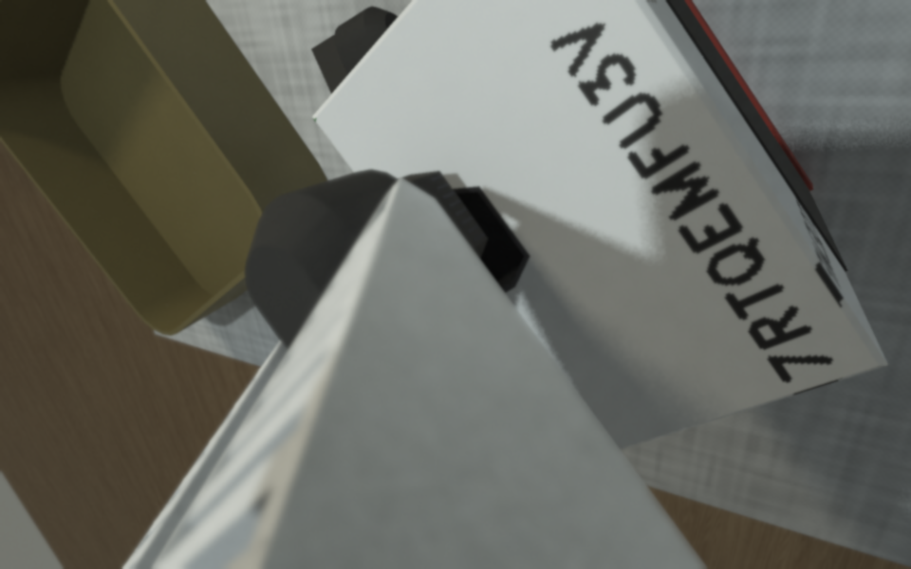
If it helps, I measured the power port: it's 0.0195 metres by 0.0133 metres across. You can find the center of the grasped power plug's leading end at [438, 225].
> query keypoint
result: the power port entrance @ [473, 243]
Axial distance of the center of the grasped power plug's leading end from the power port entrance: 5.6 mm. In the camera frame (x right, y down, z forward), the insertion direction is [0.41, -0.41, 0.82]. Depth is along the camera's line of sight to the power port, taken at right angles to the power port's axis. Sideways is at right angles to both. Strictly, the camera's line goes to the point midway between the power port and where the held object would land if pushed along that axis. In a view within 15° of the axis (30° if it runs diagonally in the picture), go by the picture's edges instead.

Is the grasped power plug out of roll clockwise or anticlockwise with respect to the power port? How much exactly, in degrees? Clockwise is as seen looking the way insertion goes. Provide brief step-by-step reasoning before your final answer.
Across its tip, its midline runs from [406, 178] to [471, 271]
Matched to the power port, that would run from [406, 177] to [470, 272]
So it's rolled about 1° anticlockwise
Answer: anticlockwise, 1 degree

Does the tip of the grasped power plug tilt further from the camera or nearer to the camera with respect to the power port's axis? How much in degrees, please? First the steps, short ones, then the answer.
If it were straight, the grasped power plug would be seen about 32° from end-on
It's seen about 35° from end-on
Its tail end leans 35 - 32 = 3° further from the camera, so its tip points nearer to the camera
Answer: nearer, 3 degrees

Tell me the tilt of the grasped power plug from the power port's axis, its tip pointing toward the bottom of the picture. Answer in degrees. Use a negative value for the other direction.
5

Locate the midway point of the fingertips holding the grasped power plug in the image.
[370, 246]

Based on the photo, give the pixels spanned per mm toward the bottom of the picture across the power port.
5.7

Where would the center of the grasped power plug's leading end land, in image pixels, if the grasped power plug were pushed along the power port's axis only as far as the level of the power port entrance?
[452, 215]
